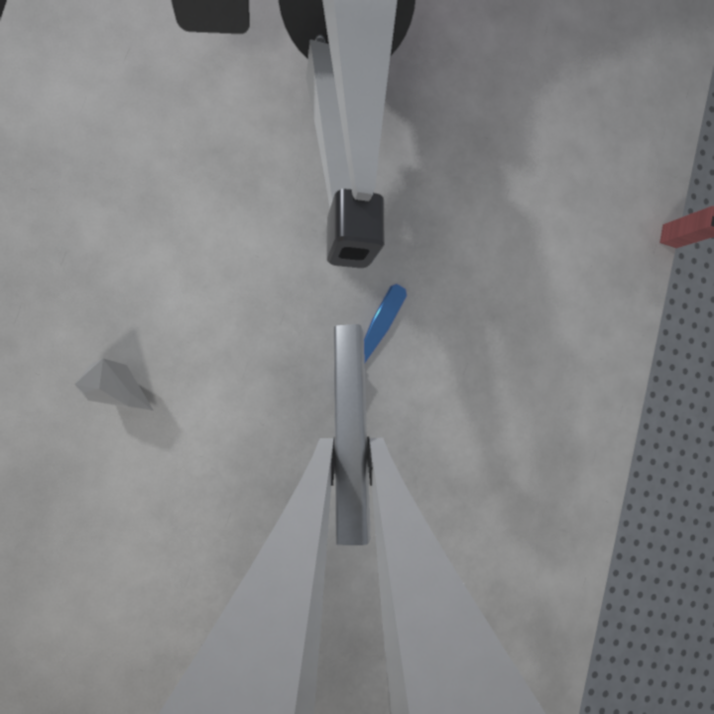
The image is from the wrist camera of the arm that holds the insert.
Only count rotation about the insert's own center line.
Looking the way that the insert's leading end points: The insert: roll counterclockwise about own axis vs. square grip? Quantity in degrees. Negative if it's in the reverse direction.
9

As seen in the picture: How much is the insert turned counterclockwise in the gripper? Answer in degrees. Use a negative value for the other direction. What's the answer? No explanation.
9
